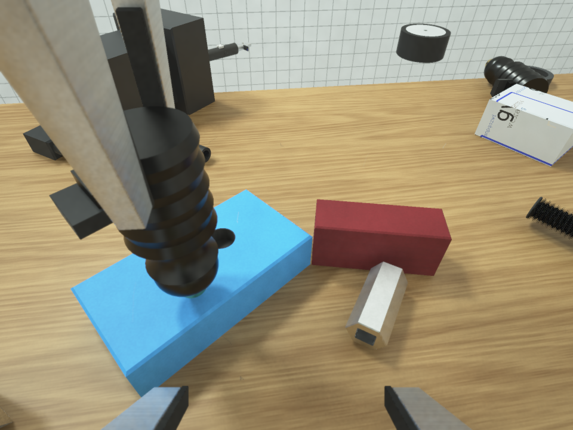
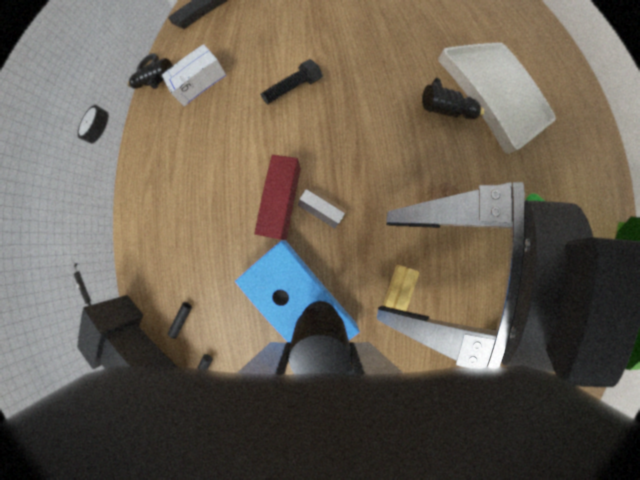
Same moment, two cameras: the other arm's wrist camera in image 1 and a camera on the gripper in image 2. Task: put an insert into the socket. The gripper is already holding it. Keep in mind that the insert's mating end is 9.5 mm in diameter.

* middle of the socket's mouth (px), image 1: [221, 238]
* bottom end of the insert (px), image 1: [193, 286]
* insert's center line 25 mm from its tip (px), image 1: [174, 233]
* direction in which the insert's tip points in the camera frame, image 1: [0.02, 0.73, 0.69]
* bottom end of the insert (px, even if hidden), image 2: [320, 311]
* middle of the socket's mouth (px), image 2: [280, 297]
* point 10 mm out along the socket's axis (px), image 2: [277, 302]
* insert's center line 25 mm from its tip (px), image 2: [320, 327]
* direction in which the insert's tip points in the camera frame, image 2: [0.00, -0.03, 1.00]
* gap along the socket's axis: 4 mm
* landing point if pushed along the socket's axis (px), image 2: [320, 309]
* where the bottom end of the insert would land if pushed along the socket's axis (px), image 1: [195, 292]

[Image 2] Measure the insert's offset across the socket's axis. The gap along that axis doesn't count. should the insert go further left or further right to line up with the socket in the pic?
further left

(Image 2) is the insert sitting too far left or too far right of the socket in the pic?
too far right

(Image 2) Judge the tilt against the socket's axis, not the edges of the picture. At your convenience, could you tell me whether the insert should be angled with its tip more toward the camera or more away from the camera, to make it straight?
Away
